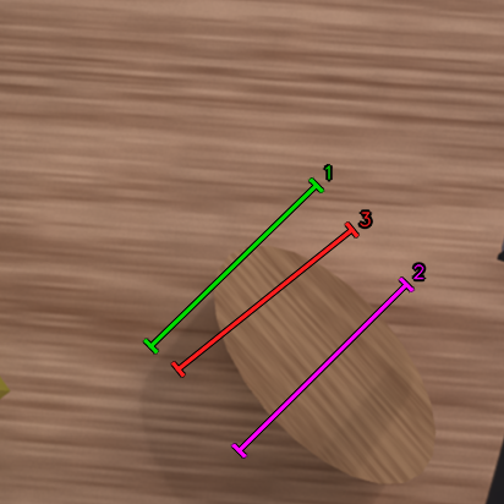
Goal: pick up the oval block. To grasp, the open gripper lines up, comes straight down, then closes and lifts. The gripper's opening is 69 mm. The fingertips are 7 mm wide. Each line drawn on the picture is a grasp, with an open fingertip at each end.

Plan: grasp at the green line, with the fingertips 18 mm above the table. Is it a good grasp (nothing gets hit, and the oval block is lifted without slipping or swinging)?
No.
